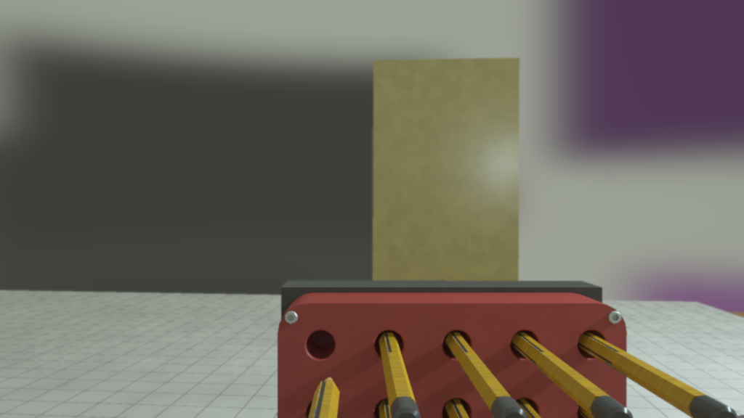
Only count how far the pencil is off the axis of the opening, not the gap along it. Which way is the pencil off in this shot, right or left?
It's off to the right.
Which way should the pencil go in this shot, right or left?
It should go left.
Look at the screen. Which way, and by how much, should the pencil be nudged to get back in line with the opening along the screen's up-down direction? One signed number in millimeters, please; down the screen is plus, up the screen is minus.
-1.6 mm
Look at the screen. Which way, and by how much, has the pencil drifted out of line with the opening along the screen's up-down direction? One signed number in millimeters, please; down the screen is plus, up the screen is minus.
+1.6 mm
